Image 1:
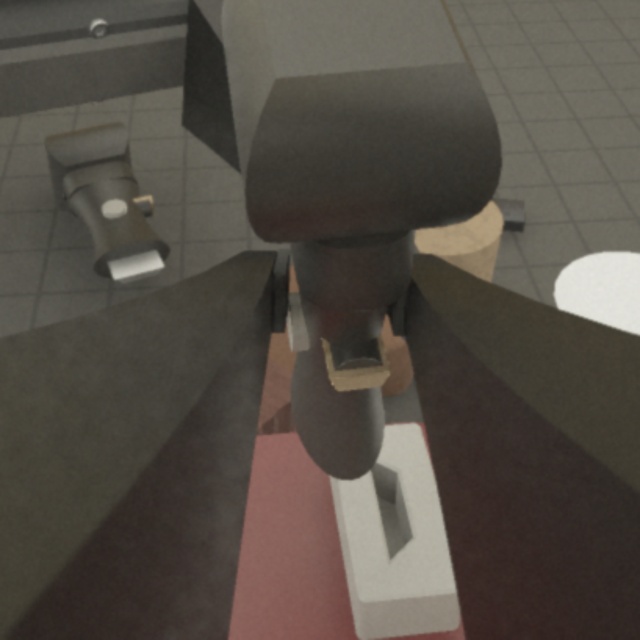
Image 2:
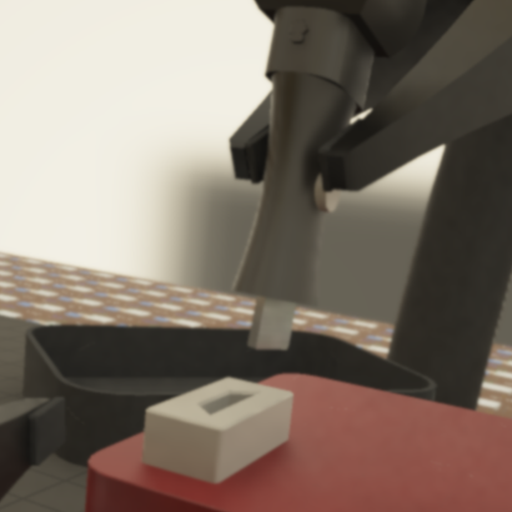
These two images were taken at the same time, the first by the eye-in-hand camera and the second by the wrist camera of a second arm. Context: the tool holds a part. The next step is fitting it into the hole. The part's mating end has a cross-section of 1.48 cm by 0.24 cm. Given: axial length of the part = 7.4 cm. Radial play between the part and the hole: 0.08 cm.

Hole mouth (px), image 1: (392, 503)
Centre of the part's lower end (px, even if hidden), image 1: (335, 437)
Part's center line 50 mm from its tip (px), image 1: (345, 189)
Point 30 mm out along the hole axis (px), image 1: (402, 357)
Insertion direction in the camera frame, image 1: [0.01, 0.83, 0.56]
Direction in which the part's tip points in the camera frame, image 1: [0.00, 0.73, 0.68]
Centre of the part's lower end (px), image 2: (266, 347)
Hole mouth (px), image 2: (225, 399)
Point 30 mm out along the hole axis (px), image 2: (243, 232)
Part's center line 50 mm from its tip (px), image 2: (323, 51)
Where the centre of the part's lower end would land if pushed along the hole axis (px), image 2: (258, 413)
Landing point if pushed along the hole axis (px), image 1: (334, 490)

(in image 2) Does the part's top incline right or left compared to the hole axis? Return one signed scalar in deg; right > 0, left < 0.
5

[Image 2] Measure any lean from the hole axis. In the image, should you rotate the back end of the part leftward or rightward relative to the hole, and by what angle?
Leftward, 5°

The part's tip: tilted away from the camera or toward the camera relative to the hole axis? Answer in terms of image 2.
Toward

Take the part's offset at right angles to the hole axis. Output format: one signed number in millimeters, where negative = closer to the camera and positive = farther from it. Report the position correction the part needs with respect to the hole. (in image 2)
6.5

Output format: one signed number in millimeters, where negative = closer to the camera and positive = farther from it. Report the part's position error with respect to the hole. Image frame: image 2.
-6.5

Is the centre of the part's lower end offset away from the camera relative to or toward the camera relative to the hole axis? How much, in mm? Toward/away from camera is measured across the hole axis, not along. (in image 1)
Away, 1.6 mm

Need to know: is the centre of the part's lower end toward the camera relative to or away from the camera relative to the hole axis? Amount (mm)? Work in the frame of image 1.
Away, 1.6 mm

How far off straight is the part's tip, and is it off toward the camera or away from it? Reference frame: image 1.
9°, away from the camera

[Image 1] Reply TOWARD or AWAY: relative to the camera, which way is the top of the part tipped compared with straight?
TOWARD
